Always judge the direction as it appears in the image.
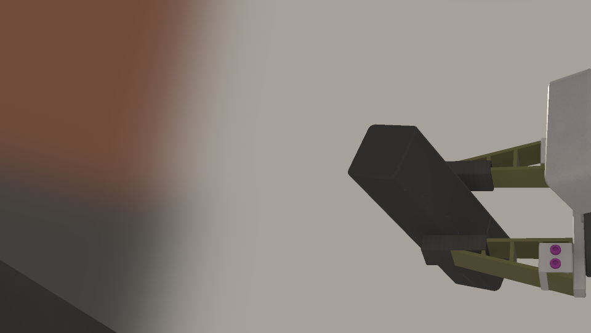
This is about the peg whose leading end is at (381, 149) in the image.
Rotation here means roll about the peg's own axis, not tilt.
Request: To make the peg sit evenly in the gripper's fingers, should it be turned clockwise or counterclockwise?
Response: counterclockwise
